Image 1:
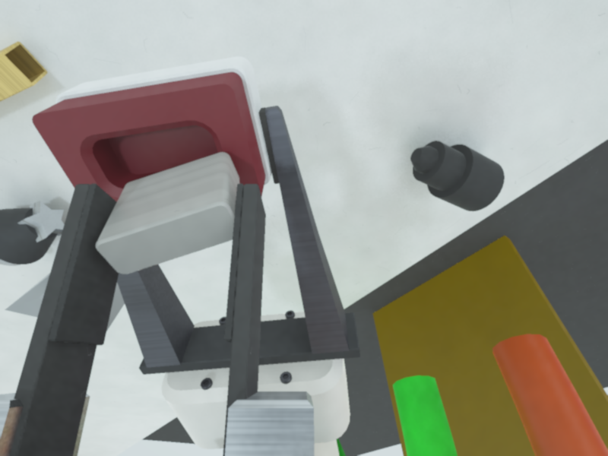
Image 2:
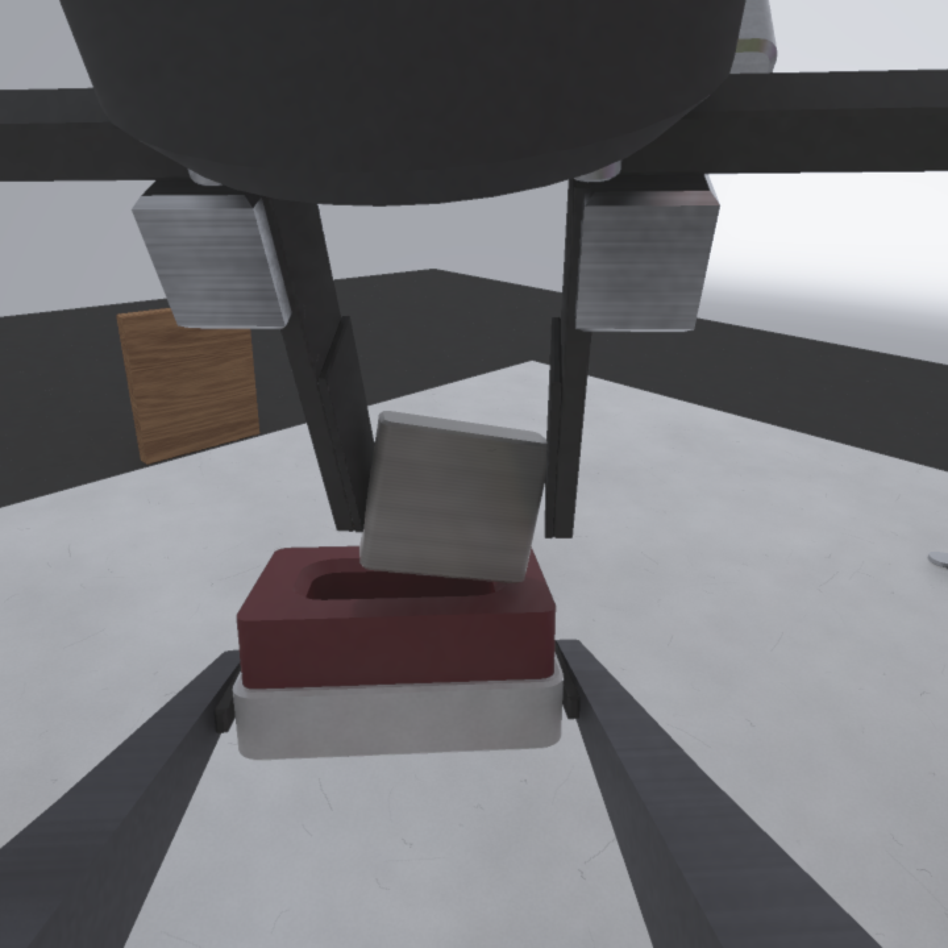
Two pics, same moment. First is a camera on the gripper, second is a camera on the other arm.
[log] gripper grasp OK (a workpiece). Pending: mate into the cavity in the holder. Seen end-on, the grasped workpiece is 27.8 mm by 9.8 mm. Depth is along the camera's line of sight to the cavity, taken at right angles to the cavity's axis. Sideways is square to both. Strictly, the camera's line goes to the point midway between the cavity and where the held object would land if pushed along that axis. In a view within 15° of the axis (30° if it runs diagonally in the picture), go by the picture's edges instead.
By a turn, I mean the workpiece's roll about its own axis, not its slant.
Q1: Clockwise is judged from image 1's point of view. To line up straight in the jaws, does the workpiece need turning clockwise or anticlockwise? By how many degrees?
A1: 15° clockwise
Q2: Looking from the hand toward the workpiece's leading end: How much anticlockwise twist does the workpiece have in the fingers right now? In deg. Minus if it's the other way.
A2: 15
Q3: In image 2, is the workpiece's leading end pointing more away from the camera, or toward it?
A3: Away
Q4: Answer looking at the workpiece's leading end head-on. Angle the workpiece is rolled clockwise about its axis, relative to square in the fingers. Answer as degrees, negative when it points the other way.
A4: 15
